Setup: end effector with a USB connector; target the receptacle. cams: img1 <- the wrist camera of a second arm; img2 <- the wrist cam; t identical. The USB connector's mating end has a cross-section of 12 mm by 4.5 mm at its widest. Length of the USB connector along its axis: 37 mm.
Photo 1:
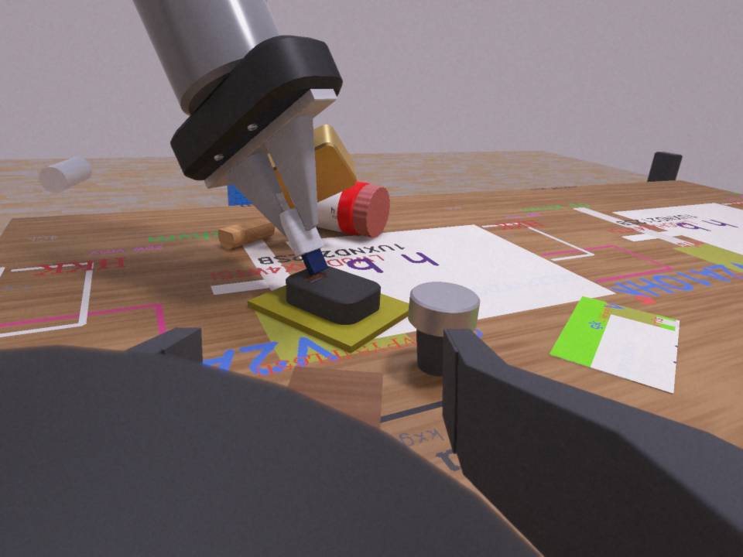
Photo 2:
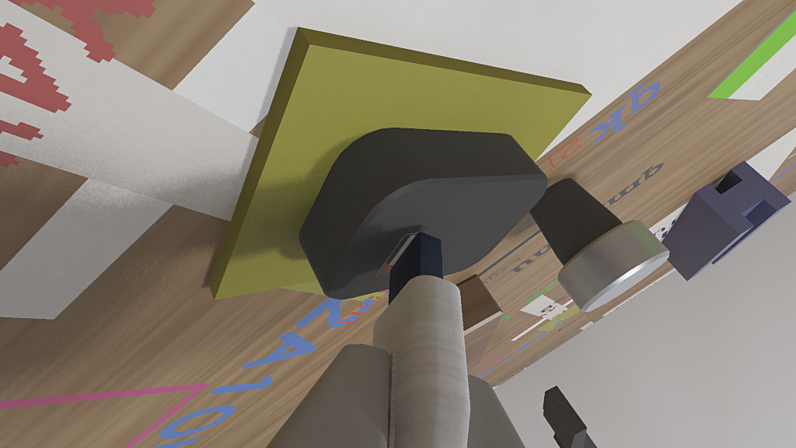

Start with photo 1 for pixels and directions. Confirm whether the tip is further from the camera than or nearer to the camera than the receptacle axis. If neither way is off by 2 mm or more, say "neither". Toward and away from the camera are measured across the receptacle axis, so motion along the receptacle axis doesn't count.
further
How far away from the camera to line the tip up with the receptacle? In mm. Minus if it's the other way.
-3
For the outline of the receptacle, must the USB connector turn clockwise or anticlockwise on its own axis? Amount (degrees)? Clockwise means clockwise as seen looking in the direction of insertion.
0°
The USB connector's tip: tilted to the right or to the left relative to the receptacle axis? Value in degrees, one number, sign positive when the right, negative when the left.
25
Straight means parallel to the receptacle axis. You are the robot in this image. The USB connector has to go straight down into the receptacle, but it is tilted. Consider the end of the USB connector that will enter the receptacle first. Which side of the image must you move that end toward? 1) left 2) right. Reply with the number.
1
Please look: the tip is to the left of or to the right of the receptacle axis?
right
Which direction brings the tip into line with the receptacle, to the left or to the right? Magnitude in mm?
left, 2 mm
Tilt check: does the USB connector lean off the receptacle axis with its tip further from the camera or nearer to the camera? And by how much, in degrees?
nearer, 24°
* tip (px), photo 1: (319, 271)
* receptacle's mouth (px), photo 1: (315, 278)
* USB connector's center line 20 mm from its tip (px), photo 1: (304, 238)
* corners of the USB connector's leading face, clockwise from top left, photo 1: (309, 275), (314, 273), (328, 267), (323, 269)
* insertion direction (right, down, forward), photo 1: [-0.06, 0.92, 0.39]
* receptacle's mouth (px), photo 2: (400, 254)
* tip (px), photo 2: (414, 255)
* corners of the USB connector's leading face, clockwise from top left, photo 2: (419, 230), (441, 238), (410, 277), (389, 270)
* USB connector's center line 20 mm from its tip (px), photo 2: (414, 351)
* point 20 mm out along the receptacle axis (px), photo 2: (455, 345)
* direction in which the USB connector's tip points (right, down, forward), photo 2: [0.03, -0.69, 0.73]
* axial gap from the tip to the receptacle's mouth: 3 mm
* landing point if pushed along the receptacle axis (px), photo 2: (407, 243)
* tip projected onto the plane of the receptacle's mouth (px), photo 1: (319, 276)
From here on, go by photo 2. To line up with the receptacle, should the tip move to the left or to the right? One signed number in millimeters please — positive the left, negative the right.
2
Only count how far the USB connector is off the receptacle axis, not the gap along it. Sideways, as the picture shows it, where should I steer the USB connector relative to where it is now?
Further left
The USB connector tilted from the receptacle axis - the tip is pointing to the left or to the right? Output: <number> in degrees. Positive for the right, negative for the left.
23
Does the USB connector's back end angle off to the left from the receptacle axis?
yes
